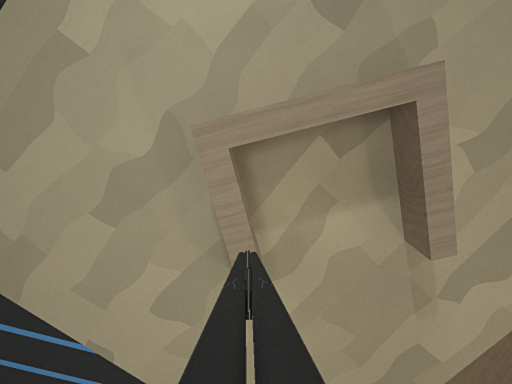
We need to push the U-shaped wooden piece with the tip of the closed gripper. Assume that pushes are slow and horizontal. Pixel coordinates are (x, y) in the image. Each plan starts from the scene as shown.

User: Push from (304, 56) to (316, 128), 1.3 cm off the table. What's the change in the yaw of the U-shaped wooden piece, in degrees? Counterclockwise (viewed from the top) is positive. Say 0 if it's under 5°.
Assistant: 0

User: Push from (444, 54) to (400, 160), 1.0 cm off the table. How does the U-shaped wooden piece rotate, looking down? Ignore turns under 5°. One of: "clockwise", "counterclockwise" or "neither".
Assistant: clockwise

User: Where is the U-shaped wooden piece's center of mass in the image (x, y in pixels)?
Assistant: (322, 165)

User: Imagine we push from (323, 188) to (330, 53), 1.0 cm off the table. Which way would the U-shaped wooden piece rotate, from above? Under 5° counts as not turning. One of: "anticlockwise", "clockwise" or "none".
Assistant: none

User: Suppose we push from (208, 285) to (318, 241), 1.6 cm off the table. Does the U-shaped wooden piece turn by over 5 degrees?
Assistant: Yes

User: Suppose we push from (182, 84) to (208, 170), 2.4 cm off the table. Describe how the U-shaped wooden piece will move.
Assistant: It slides, and turns counterclockwise by about 15° (seen from above).

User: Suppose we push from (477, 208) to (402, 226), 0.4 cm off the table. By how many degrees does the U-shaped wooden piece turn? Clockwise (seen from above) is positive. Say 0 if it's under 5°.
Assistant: 10

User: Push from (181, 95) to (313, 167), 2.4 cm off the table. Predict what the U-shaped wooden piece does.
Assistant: It slides, and turns counterclockwise by about 15° (seen from above).

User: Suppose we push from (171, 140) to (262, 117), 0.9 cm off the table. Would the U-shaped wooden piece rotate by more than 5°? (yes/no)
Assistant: yes

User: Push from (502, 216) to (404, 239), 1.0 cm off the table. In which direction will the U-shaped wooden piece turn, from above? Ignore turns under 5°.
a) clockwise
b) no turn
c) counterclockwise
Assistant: a
